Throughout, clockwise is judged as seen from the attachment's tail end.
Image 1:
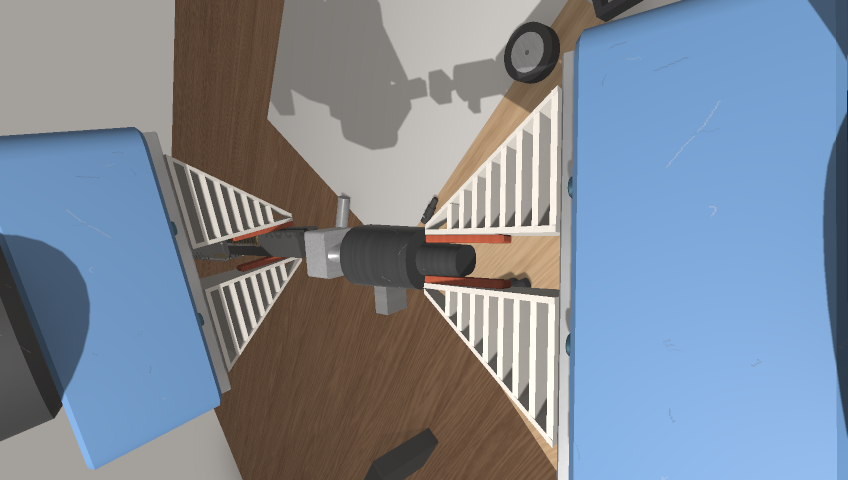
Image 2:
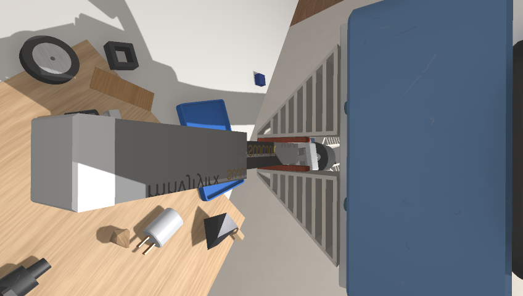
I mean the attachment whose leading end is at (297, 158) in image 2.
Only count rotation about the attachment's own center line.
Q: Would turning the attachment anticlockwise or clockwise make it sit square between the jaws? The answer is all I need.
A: Clockwise
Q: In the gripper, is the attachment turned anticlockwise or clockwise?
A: Anticlockwise
